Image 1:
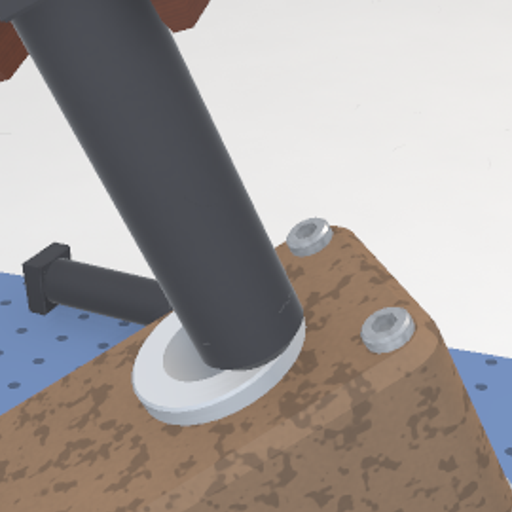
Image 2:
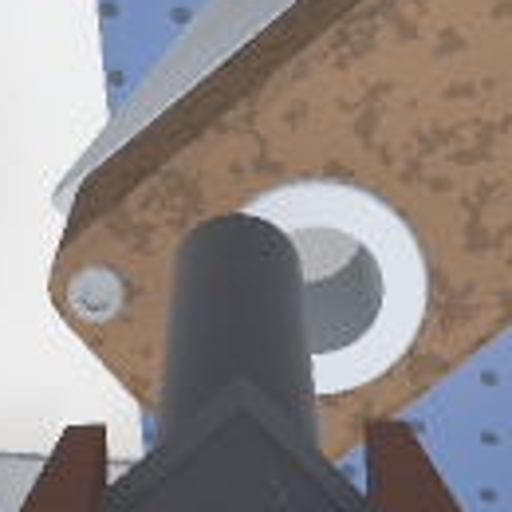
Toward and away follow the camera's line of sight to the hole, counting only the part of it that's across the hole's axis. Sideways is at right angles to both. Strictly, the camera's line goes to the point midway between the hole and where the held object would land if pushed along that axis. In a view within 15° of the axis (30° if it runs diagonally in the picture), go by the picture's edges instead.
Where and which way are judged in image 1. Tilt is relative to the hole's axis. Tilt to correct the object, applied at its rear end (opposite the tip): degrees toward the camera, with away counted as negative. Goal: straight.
2°
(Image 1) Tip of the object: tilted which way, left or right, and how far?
3° to the left
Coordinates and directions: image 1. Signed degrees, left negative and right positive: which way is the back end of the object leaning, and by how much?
+3°
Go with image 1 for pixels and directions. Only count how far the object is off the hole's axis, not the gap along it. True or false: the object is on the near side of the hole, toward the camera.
True
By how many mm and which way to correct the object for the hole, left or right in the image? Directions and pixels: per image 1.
4.6 mm left
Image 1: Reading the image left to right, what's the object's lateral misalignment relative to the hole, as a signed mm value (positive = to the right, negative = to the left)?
+4.6 mm
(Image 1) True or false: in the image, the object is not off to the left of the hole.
True
